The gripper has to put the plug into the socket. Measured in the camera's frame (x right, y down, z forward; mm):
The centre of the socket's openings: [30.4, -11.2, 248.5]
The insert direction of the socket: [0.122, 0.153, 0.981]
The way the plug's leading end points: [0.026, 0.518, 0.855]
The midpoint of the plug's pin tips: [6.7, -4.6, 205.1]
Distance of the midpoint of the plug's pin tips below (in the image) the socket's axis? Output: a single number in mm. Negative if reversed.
+13
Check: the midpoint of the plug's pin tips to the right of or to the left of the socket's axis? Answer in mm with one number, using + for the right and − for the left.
-18
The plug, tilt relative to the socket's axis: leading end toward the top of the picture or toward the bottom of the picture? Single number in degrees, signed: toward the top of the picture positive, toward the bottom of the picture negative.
-22
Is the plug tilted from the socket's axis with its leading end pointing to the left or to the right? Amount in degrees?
5° left
